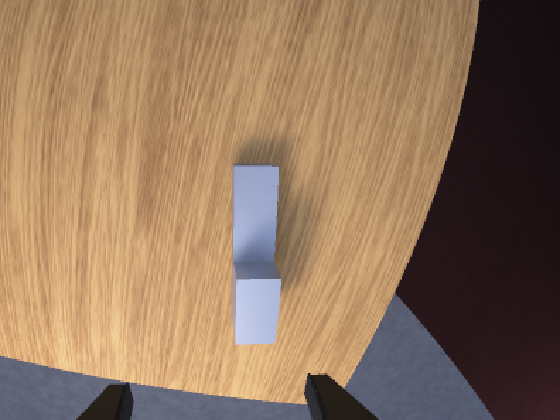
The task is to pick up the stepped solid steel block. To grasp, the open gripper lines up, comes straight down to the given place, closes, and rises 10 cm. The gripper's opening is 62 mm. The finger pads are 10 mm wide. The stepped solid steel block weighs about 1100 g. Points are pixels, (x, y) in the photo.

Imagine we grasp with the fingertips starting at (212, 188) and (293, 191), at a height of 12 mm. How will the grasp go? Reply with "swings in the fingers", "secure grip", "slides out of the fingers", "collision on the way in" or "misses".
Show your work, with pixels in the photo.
Way in: clear.
The fingers overlap it by 6 mm from their tips.
Width at the pads: 32 mm
Once gripped, the pads press on it head-on.
Weight: about 1100 g
Center of mass: (253, 270), 65 mm horizontally from the middle of where it's gripped
That's more twist than the pads can resist.
Answer: swings in the fingers
